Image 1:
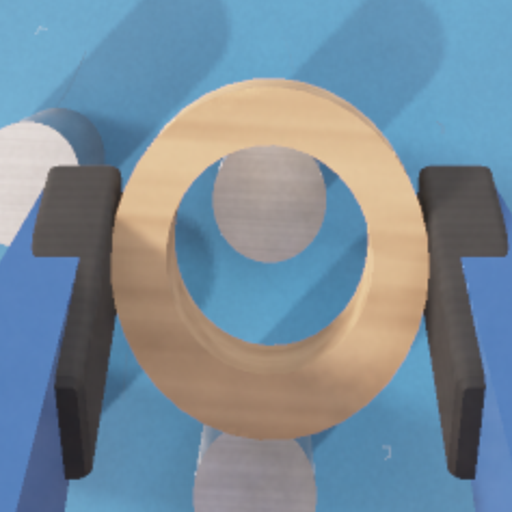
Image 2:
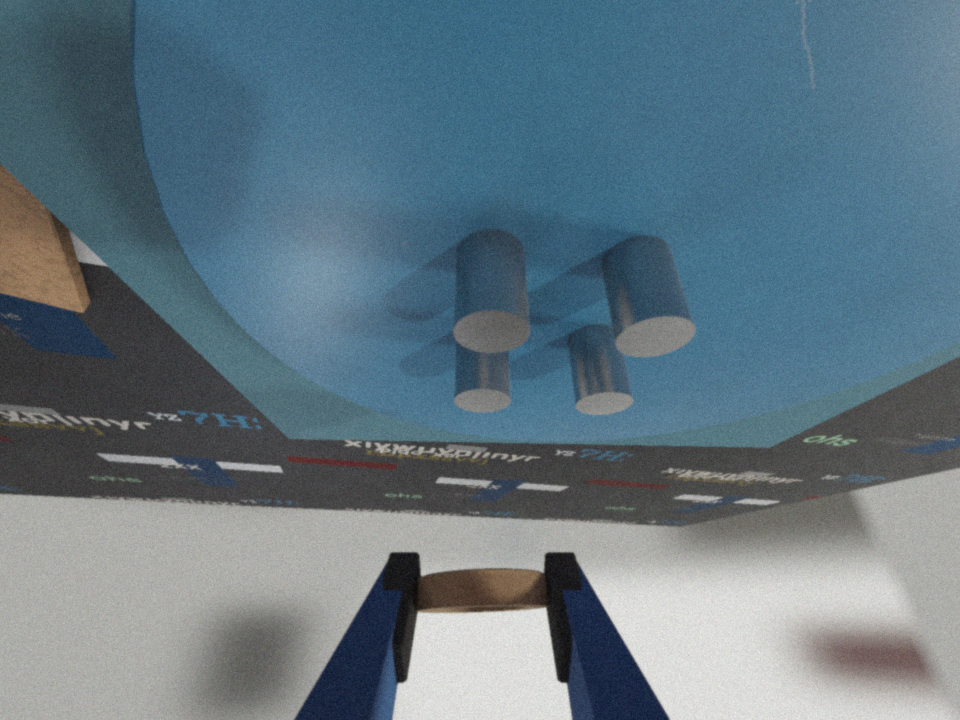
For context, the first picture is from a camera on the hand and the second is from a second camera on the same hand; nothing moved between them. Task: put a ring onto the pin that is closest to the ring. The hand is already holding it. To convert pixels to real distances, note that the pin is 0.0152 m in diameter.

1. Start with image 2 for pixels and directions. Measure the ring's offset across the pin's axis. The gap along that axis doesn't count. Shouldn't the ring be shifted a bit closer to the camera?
Yes
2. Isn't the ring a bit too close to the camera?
No
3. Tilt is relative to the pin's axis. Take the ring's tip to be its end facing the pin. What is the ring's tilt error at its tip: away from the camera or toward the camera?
The tip is off by 4° away from the camera.
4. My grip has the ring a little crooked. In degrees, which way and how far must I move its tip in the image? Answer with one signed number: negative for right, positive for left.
-2°
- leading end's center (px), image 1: [271, 236]
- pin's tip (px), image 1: [269, 198]
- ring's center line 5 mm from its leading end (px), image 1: [269, 252]
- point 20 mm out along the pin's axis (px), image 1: [269, 229]
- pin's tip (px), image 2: [482, 401]
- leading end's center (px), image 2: [481, 576]
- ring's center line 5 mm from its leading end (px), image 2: [482, 602]
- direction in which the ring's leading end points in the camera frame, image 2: [-0.03, -0.83, 0.56]
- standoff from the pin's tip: 41.3 mm
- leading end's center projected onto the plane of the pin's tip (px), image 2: [481, 406]
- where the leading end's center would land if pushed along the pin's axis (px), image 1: [270, 169]
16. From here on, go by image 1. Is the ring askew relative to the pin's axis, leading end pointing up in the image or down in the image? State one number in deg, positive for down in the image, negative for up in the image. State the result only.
-4
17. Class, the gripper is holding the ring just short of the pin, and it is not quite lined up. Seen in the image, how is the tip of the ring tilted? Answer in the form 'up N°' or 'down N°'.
up 4°
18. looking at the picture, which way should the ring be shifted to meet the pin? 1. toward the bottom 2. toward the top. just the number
1
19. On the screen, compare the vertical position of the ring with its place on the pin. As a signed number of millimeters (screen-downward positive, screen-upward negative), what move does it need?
+3.5 mm
